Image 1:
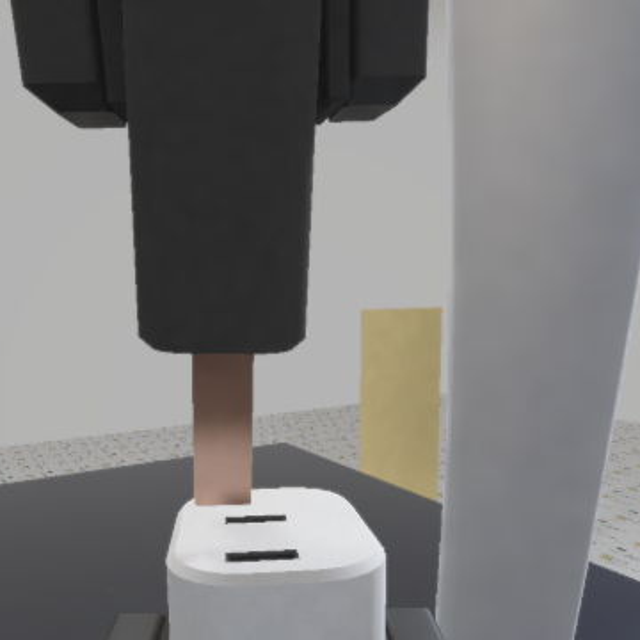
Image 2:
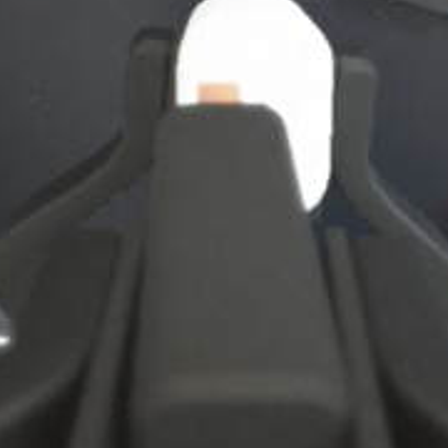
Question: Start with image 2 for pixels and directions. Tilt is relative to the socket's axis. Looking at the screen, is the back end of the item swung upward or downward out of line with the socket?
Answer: downward
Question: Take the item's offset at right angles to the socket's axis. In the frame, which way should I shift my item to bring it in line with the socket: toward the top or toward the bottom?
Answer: bottom
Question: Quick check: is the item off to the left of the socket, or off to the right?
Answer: It's off to the left.
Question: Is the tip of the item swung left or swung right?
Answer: It's swung left.
